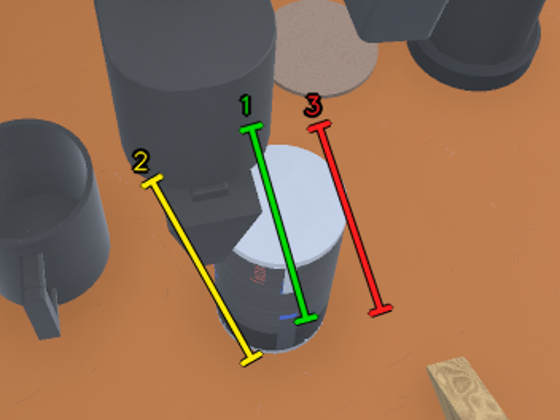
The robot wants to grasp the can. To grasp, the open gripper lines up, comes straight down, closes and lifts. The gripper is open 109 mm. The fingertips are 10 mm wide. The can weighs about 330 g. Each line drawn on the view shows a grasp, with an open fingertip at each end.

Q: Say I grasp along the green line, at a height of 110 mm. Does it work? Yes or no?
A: Yes
